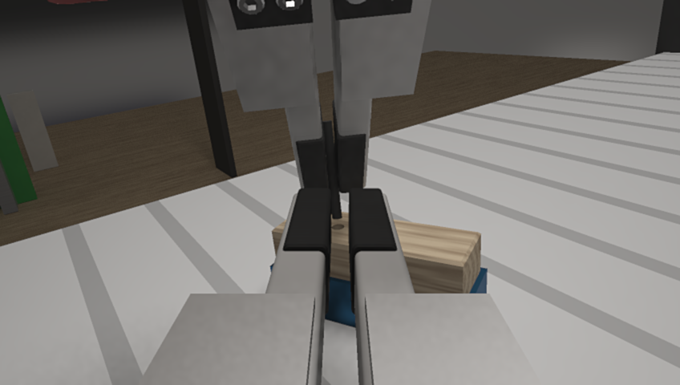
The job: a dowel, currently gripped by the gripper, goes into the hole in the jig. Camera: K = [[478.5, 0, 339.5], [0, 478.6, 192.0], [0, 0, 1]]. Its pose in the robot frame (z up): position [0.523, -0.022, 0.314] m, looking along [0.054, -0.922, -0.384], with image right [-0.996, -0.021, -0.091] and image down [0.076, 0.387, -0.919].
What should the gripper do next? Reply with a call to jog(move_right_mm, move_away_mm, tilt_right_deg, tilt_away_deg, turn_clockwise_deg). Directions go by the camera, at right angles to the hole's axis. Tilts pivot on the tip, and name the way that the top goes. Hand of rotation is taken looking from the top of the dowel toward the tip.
jog(-0.1, 1.4, 0, -8, 0)
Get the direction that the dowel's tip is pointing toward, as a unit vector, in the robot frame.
[-0.02, 0.14, -0.99]
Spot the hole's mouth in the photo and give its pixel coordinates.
(337, 227)
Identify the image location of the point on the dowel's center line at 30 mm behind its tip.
(329, 144)
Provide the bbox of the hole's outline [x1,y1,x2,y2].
[331, 224, 344, 229]
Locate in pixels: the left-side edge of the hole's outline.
(331, 227)
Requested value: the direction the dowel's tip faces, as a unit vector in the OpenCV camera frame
[0.10, 0.96, 0.25]
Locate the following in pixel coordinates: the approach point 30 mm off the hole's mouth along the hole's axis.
(330, 157)
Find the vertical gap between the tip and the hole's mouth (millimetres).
5 mm
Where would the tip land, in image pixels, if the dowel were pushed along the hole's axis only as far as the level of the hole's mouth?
(338, 228)
